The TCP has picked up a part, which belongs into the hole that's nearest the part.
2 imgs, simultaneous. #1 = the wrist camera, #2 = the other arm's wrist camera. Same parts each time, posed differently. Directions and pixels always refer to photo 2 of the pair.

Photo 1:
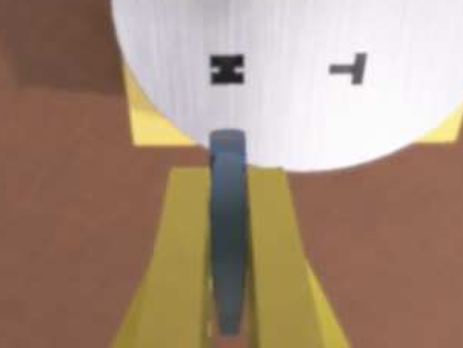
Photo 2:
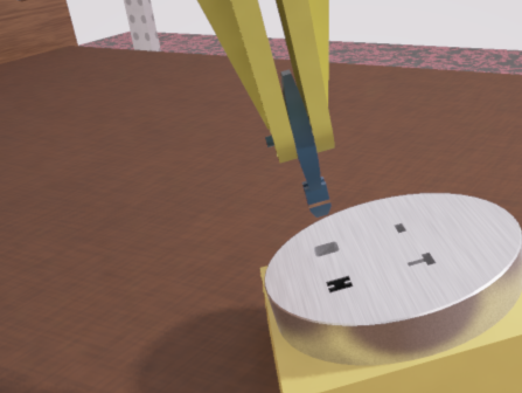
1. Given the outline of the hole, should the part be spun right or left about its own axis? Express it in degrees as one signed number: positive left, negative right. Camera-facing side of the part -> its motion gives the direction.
0

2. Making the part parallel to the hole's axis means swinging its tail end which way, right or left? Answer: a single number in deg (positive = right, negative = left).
0

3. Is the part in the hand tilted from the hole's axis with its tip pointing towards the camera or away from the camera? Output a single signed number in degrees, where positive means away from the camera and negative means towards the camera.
0

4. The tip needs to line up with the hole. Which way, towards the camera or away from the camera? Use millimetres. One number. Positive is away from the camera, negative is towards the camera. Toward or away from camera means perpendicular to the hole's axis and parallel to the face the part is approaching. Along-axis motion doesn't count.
0.3
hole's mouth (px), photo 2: (339, 284)
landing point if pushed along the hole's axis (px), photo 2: (339, 284)
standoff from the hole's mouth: 21.0 mm

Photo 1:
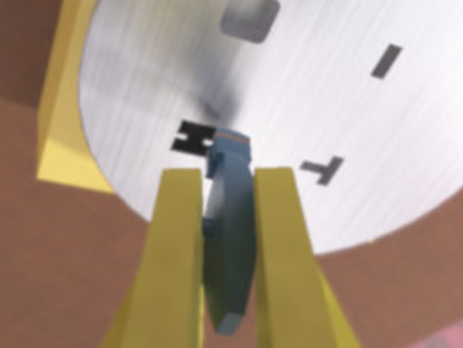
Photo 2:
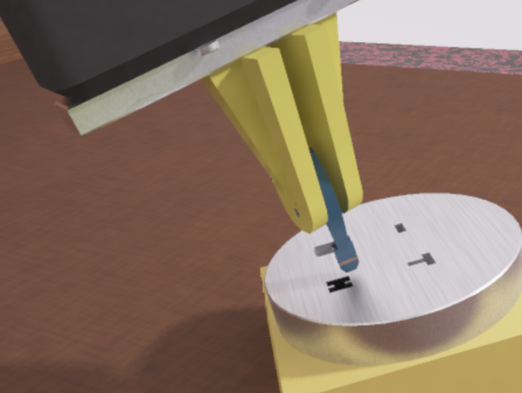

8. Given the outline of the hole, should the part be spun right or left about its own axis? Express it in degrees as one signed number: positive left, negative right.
2

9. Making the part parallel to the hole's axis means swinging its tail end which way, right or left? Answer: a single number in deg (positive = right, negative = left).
5

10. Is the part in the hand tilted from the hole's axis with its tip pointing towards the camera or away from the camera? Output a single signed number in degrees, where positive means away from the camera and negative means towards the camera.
0

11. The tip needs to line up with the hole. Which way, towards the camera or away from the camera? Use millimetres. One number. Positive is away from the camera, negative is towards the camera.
-3.8
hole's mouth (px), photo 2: (339, 284)
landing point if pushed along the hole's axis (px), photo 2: (351, 274)
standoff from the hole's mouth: 1.8 mm

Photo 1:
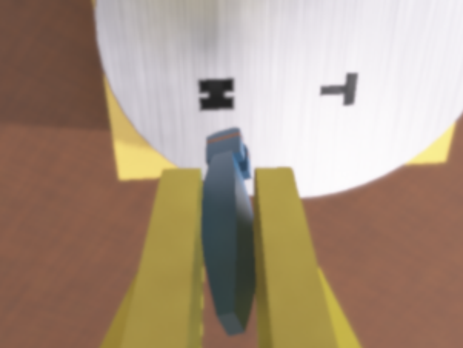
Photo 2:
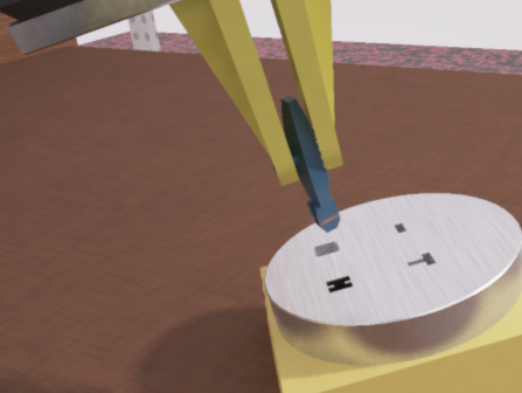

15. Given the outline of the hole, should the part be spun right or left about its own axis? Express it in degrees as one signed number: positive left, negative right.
18

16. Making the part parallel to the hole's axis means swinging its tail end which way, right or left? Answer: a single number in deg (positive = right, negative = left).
3

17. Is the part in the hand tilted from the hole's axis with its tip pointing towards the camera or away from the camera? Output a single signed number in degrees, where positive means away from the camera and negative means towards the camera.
5

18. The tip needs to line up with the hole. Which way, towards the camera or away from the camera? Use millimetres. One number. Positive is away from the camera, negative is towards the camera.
-0.9
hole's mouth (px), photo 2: (339, 284)
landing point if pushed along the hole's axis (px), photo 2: (342, 281)
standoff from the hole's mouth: 16.1 mm

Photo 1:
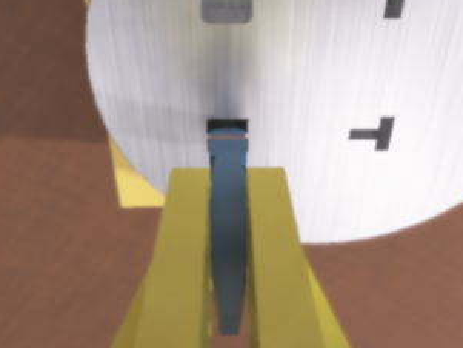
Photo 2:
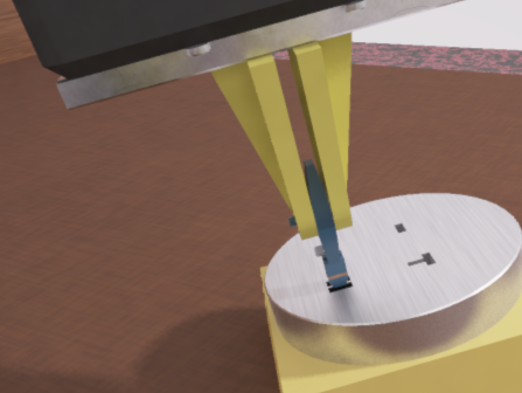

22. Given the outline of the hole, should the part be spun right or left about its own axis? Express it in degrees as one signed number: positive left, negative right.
0

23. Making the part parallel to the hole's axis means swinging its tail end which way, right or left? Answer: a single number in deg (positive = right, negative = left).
0

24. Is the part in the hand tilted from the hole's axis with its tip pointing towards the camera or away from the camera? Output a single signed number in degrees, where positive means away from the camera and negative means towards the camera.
0

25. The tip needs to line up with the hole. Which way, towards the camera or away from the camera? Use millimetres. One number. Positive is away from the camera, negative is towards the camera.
0.0
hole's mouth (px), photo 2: (339, 284)
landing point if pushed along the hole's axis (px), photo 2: (339, 284)
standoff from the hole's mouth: 0.2 mm

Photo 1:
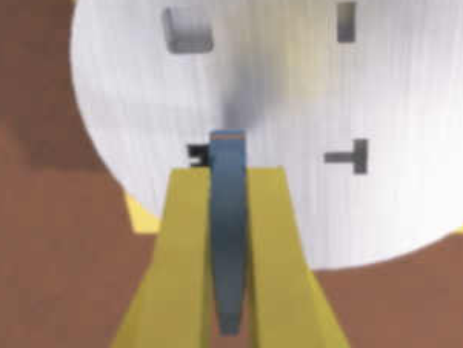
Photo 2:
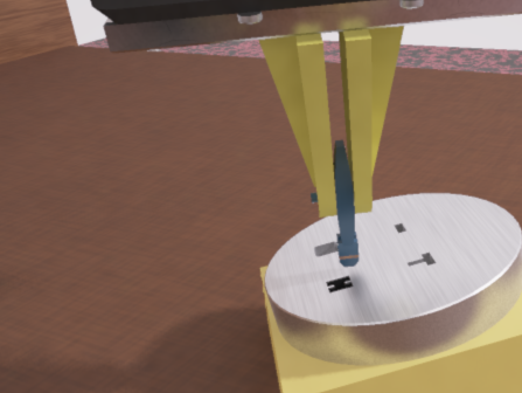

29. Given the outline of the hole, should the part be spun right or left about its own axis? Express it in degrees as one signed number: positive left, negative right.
-6

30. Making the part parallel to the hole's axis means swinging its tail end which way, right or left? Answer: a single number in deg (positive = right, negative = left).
-8

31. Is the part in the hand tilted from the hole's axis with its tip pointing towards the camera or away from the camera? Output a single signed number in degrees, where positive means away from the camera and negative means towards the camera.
5

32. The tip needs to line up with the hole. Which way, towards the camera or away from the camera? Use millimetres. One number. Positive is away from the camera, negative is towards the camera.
-6.3
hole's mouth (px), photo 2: (339, 284)
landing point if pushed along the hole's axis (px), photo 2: (350, 270)
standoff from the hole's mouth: 2.1 mm

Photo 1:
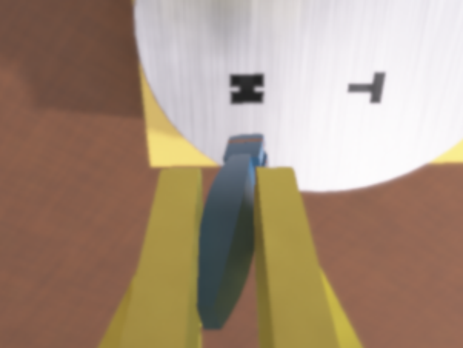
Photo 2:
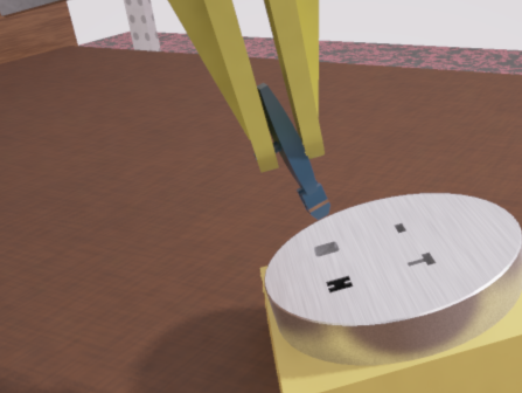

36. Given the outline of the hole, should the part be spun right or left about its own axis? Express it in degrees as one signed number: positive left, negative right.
10

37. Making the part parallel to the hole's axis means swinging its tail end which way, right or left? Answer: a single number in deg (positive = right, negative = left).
10

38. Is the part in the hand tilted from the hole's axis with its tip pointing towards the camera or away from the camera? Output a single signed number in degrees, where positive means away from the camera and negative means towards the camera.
1

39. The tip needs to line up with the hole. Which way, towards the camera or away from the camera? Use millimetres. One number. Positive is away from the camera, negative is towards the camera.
-1.2
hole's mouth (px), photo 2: (339, 284)
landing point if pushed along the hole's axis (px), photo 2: (338, 282)
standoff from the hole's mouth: 20.0 mm
